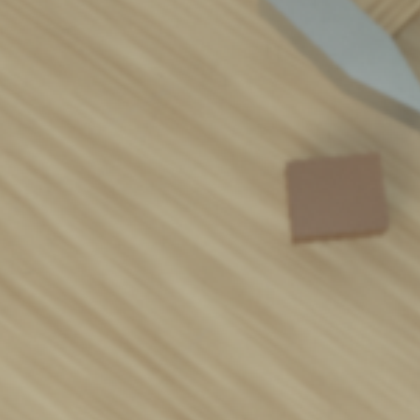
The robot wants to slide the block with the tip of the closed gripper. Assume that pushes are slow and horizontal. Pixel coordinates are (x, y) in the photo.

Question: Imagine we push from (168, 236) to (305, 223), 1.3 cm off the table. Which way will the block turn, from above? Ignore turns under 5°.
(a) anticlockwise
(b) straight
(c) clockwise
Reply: a
